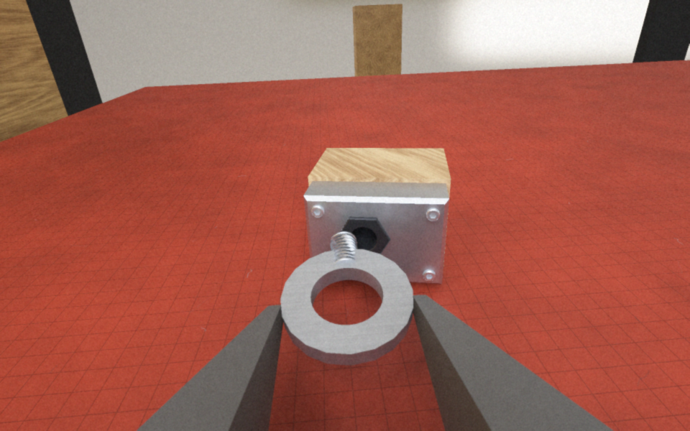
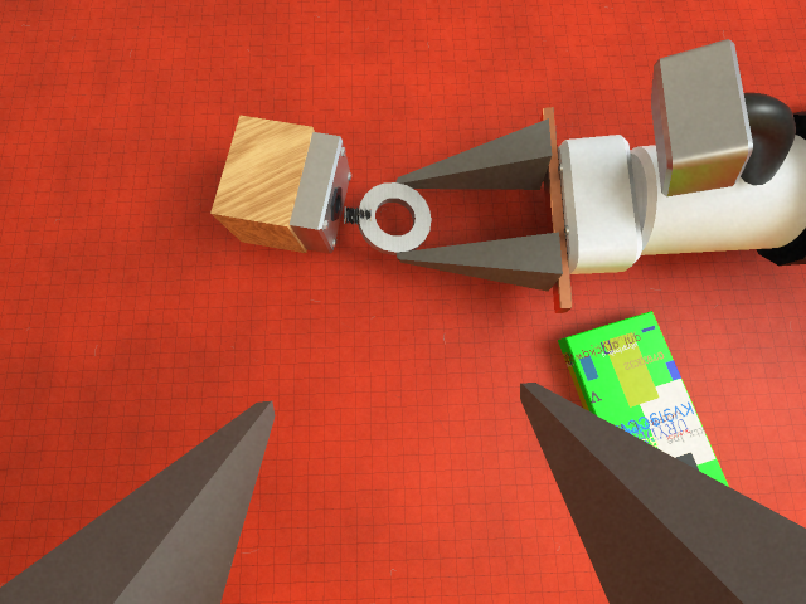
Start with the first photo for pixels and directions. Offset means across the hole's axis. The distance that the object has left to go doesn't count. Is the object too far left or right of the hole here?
left
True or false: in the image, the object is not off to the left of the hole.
False
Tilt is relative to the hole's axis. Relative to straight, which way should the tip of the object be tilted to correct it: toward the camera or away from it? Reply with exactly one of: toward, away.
away
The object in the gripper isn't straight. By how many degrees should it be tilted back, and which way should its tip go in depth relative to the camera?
9.2°, tip away from the camera
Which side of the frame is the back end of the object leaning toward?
Right
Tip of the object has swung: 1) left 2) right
1
